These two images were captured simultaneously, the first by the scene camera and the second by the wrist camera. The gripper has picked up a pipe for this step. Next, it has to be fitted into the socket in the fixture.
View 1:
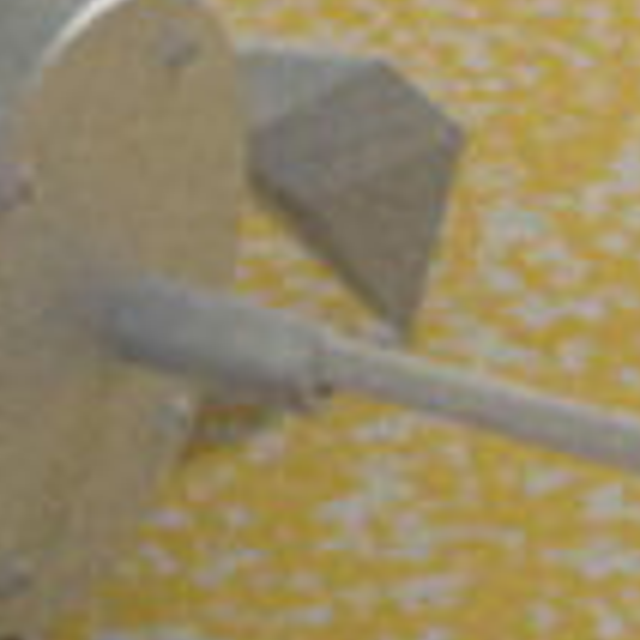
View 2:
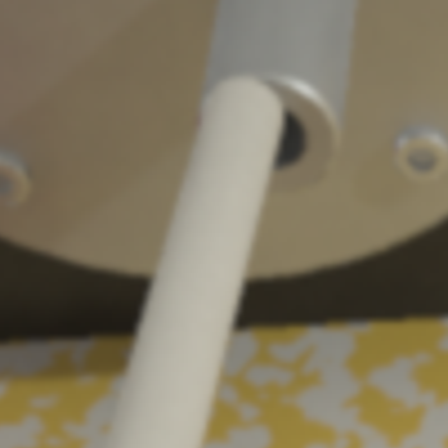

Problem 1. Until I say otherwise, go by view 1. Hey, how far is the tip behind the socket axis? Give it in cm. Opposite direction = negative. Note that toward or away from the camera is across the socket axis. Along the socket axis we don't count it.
-0.27
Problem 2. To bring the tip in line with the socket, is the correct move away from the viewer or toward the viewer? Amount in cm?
0.27 cm away
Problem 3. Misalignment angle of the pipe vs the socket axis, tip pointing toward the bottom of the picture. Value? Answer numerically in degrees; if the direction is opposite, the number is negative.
+1
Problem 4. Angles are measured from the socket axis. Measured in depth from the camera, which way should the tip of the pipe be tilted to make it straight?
Toward the camera
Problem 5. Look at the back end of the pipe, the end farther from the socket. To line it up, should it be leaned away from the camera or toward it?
Away
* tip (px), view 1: (328, 360)
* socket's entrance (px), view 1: (329, 374)
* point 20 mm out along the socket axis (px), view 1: (485, 420)
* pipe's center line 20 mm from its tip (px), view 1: (482, 403)
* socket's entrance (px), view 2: (268, 137)
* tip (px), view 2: (245, 111)
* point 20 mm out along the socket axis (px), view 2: (246, 289)
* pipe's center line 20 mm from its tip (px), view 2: (206, 254)
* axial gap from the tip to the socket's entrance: 0.03 cm
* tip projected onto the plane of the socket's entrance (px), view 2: (245, 108)
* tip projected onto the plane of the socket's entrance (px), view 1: (325, 359)
